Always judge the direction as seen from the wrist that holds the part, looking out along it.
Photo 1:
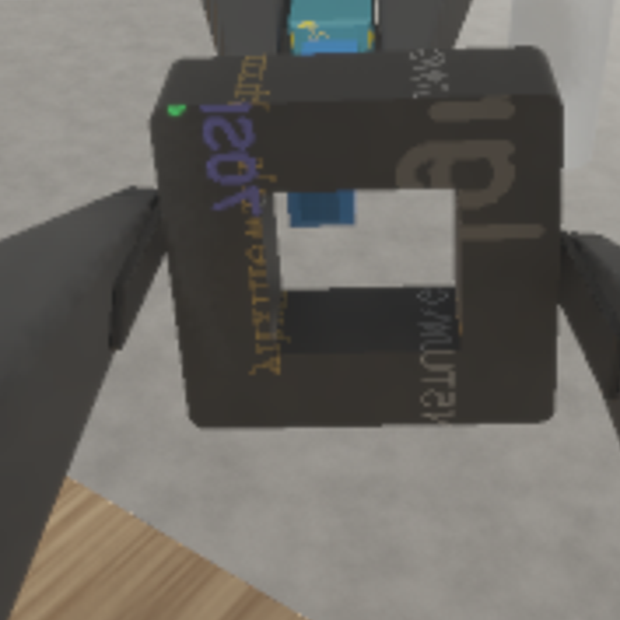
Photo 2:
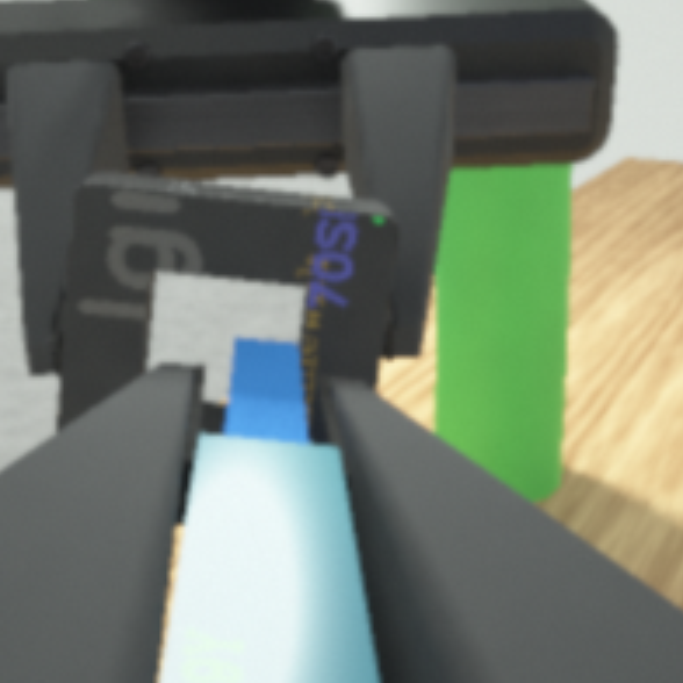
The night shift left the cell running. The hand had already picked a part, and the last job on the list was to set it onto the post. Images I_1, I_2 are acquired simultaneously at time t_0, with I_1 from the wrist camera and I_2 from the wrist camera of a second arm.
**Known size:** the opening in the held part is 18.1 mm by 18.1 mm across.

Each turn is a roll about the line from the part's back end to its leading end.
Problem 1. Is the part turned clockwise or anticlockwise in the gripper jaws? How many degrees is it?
Anticlockwise, 8.7 deg
